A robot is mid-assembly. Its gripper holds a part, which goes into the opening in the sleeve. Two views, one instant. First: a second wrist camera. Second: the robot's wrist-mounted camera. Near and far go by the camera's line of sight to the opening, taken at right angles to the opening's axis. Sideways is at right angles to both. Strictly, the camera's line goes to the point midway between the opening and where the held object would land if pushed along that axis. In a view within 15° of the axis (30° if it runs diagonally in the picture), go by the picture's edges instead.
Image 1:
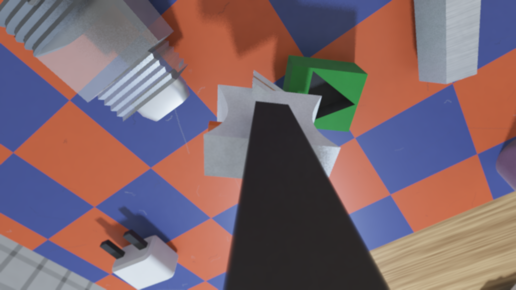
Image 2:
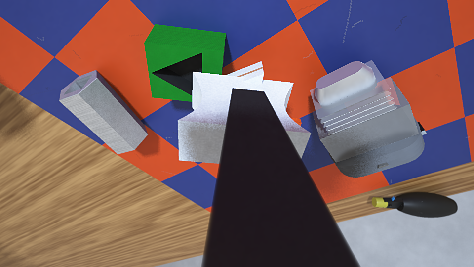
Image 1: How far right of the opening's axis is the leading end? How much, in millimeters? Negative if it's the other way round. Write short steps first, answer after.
Leading end at (267, 97), opening at (322, 101)
Gap along the axis ≈ 1.7 mm
Pushed straight in, it lands at (267, 96)
Its miss has a component of 51.5 px left
Scale that way ≈ 2.14 px/mm
Offset = 51.5 / 2.14 = 24.1 mm
So: -24.1

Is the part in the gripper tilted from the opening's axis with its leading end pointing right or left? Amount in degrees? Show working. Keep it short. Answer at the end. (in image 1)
Leading end at (267, 97)
10 mm back along its center line: (267, 108)
If it were straight, that would be at (268, 106)
The difference has a component of 1.4 px left
At about 2.29 px/mm, that's 1.4 / 2.29 = 0.6 mm
Its rear end leans asin(0.6 / 10) = 3° that way, so its leading end points right
So: right, 3°

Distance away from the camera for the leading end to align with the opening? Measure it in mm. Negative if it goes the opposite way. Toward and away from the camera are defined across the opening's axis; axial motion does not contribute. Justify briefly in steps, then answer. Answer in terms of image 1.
Image 1: leading end at (267, 97), opening at (322, 101)
Image 2: leading end at (240, 84), opening at (185, 76)
Let g be the gap along the axis, d the offset away from image 1's camera, and s the offset to the right in image 1
s ≈ -24.1 mm
In image 1 it looks -14.1 mm out along the axis: 0.45 g + 0.87 d + 0.18 s = -14.1
In image 2 it looks -4.9 mm out along the axis: 0.59 g - 0.6 d + 0.54 s = -4.9
Solving: g = 1.5 mm, d = -12.0 mm
So: 12.0

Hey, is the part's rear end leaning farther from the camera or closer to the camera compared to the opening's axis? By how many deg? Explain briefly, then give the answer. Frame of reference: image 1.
Leading end at (267, 97)
10 mm back along its center line: (267, 108)
If it were straight, that would be at (268, 106)
The difference has a component of 2.1 px farther from the camera
At about 2.11 px/mm, that's 2.1 / 2.11 = 1.0 mm
Its rear end leans asin(1.0 / 10) = 6° that way, so its leading end points closer to the camera
So: farther, 6°

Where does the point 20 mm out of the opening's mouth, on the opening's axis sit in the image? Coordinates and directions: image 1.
(333, 120)

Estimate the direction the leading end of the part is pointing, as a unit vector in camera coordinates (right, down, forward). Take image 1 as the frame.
[0.00, -0.62, 0.78]

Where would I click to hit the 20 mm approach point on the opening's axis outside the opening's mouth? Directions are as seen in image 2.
(177, 103)

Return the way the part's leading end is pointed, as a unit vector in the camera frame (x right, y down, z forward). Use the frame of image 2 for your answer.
[0.00, -0.62, 0.78]

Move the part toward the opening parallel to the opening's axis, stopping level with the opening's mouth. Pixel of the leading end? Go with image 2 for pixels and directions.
(240, 82)
